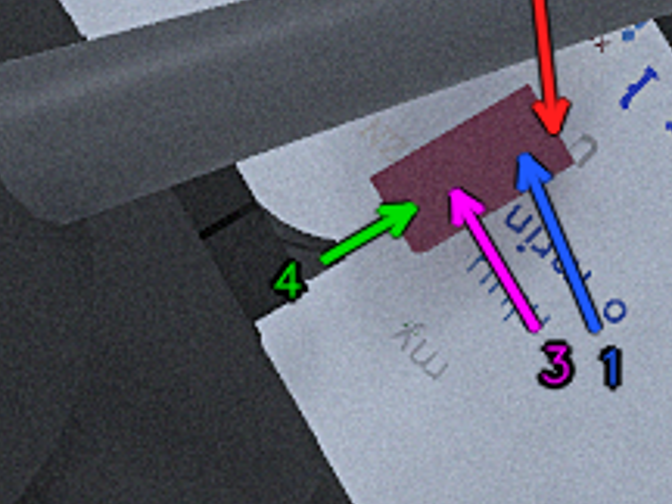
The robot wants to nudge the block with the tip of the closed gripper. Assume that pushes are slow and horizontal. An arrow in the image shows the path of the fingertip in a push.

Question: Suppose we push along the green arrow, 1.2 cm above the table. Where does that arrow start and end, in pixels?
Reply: From (325, 259) to (410, 208)

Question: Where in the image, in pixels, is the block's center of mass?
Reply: (475, 170)

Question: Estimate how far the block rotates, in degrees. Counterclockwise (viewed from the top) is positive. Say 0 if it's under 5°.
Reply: 0
